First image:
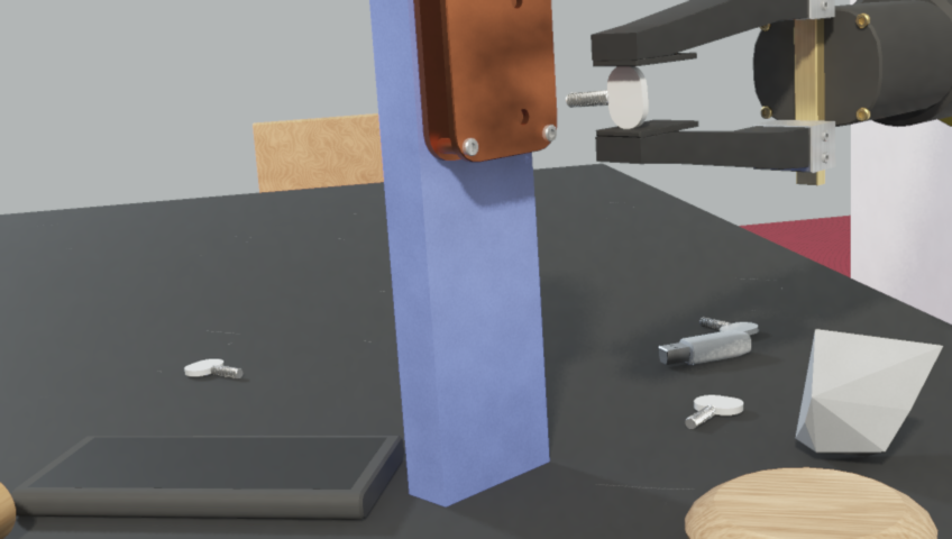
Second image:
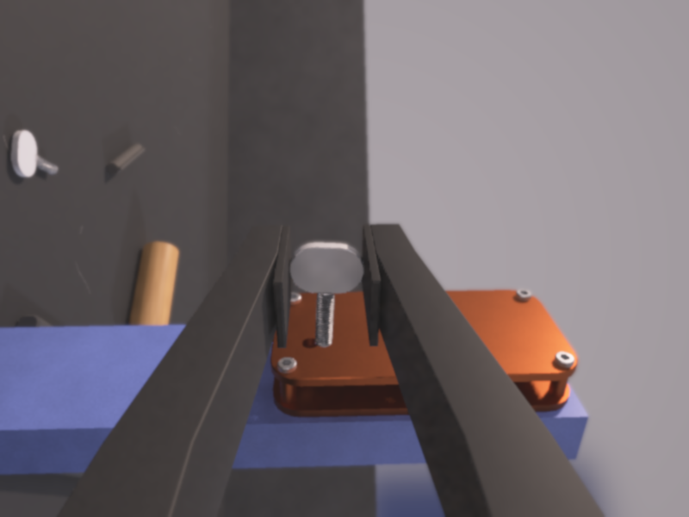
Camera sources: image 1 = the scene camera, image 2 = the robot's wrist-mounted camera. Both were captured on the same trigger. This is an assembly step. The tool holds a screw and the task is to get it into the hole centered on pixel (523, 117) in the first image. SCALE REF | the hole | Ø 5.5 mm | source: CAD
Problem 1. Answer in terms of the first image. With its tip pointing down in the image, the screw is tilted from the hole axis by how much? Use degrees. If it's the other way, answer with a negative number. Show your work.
Tip at (570, 100)
30 mm back along its center line: (640, 95)
If it were straight, that would be at (641, 101)
The difference has a component of 5.2 px up in the image
At about 3.19 px/mm, that's 5.2 / 3.19 = 1.6 mm
Its tail end leans asin(1.6 / 30) = 3° that way, so its tip points down in the image
Answer: 3
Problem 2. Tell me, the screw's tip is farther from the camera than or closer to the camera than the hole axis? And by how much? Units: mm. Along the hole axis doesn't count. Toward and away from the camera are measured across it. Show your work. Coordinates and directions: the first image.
The first image: tip at (570, 100), hole at (523, 117)
The second image: tip at (323, 342), hole at (310, 343)
Let g be the gap along the axis, d the offset away from the first image's camera, and s the offset downward in the first image
s ≈ -5.8 mm
In the first image it looks 15.5 mm out along the axis: 0.72 g + 0.69 d + 0.01 s = 15.5
In the second image it looks 0.1 mm out along the axis: 0.8 g - 0.6 d + 0.09 s = 0.1
Solving: g = 9.9 mm, d = 12.2 mm
Answer: Farther, 12.2 mm
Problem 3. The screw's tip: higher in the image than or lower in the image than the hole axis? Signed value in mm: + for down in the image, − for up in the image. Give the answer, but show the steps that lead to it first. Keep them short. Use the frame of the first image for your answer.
Tip at (570, 100), hole at (523, 117)
Gap along the axis ≈ 9.9 mm
Pushed straight in, it lands at (548, 100)
Its miss has a component of 17.4 px up in the image
Scale that way ≈ 3.0 px/mm
Offset = 17.4 / 3.0 = 5.8 mm
Answer: -5.8
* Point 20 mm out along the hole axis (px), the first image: (568, 118)
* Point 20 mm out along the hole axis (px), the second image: (308, 290)
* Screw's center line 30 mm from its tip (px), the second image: (327, 251)
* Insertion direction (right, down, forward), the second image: [0.00, 0.88, 0.47]
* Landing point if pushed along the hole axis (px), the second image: (323, 368)
